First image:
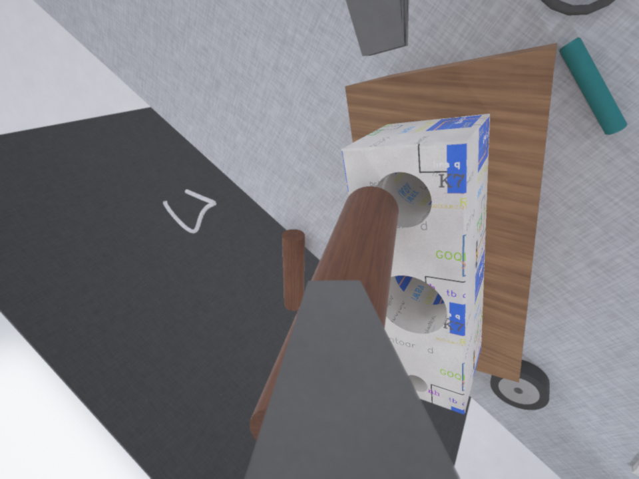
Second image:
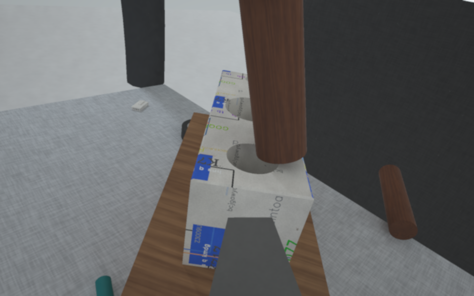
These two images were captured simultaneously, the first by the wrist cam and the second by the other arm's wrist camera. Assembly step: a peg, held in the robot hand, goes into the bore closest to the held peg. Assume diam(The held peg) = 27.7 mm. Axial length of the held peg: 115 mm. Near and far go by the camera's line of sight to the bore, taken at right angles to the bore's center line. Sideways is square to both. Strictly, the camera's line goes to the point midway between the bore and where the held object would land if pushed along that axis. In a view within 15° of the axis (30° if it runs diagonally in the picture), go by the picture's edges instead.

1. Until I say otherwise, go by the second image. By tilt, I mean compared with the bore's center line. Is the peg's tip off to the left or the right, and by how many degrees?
The right, 17°
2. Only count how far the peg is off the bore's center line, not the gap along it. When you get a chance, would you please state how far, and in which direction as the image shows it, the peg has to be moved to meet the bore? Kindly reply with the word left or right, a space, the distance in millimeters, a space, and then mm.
left 14.1 mm
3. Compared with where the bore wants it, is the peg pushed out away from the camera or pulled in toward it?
Pushed out
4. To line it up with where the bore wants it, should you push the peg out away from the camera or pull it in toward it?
Pull in
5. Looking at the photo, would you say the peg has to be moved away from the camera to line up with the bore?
No
